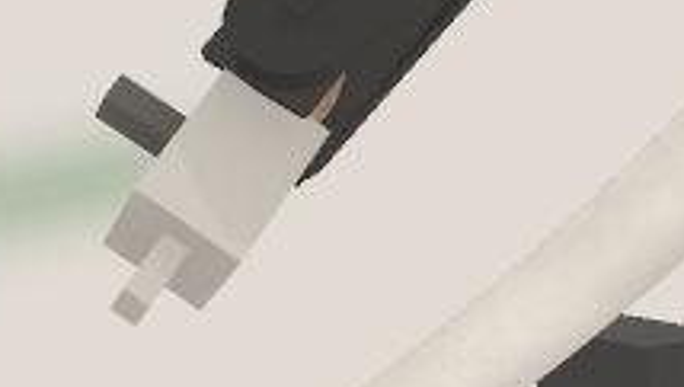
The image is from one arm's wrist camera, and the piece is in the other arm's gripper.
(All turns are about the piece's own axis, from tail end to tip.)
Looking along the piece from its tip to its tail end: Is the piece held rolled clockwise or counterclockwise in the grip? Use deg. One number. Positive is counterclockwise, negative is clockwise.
-16
